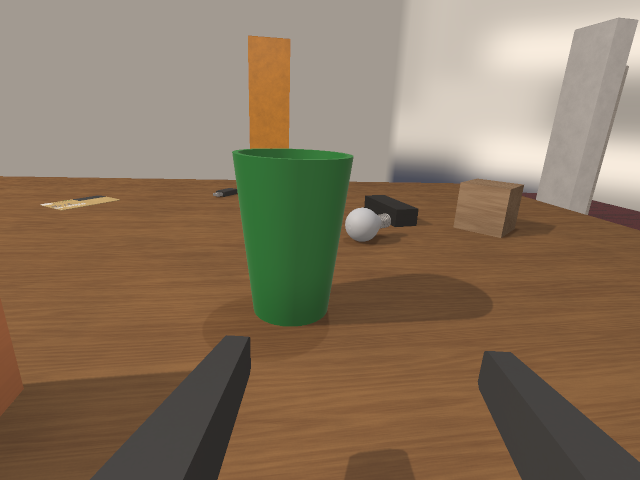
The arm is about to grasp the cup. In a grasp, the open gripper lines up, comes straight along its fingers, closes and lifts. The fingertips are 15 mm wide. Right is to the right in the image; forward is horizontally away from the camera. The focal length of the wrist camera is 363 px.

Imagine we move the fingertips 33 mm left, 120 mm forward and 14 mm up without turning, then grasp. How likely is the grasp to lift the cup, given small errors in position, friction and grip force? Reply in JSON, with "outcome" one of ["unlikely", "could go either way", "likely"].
{"outcome": "likely"}

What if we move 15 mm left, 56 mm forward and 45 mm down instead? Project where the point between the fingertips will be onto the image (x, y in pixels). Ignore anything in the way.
(316, 364)

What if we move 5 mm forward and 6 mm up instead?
(364, 335)

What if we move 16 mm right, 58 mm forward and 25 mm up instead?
(387, 238)

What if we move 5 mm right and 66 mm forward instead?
(359, 279)
